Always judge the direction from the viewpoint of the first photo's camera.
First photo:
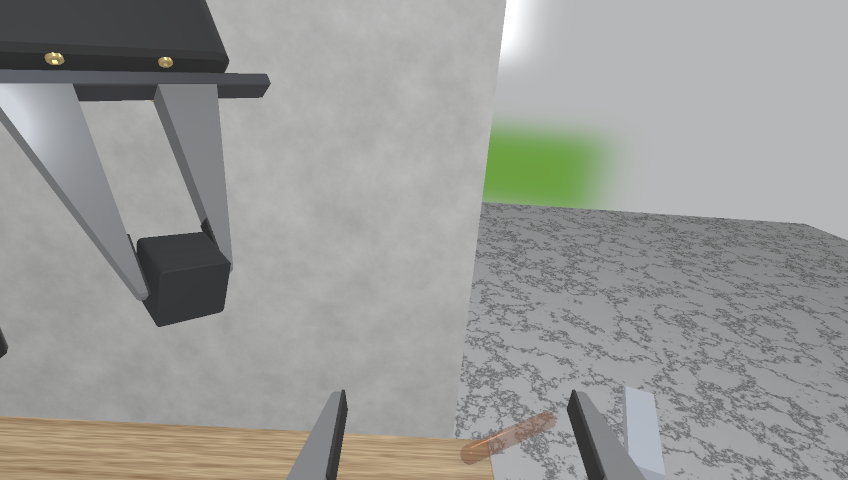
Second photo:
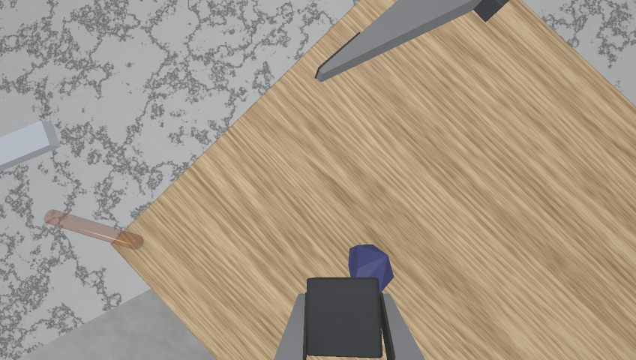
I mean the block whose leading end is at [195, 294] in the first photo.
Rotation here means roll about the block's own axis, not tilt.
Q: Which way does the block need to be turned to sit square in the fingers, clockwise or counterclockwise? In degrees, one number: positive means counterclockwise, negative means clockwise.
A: 8
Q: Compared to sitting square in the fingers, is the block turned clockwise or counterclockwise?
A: Clockwise
